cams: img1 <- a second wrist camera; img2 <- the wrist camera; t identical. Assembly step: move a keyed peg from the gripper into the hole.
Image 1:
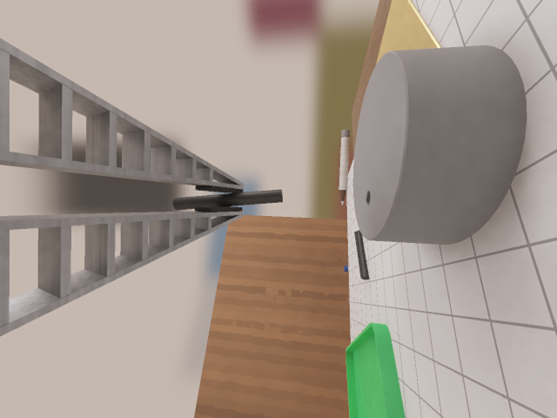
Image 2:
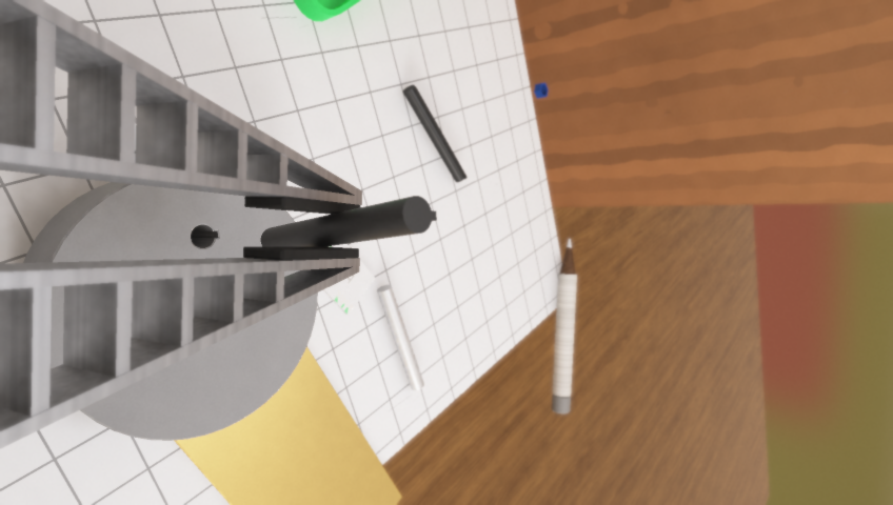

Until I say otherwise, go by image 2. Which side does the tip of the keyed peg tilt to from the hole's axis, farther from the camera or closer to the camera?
farther

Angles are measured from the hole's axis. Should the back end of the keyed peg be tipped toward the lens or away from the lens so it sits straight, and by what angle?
Away from the lens, 4°

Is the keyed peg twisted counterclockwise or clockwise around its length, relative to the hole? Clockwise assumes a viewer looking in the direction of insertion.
clockwise

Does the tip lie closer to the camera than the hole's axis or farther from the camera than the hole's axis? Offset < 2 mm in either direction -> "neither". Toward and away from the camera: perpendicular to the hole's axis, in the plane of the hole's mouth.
neither

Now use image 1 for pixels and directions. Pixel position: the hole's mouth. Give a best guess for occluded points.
(368, 198)

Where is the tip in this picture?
(282, 195)

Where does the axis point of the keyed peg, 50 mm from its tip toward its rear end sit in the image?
(194, 202)

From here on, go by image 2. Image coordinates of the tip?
(273, 240)

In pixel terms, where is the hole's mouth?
(203, 236)

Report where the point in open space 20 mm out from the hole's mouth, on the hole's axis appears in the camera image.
(230, 238)

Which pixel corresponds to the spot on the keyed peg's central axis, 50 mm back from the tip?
(383, 220)

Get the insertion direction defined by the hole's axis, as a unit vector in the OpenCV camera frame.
[-0.73, -0.05, 0.68]

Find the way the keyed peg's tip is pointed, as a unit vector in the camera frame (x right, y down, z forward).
[-0.68, 0.06, 0.73]

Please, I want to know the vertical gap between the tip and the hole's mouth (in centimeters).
4.54 cm

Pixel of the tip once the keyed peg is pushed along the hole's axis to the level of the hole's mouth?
(203, 236)

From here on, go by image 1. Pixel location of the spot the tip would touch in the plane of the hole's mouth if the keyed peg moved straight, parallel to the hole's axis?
(368, 198)

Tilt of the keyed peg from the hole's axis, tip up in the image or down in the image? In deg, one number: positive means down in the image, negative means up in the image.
-6

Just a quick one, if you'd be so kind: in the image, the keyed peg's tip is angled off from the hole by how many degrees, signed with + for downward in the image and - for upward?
-6°
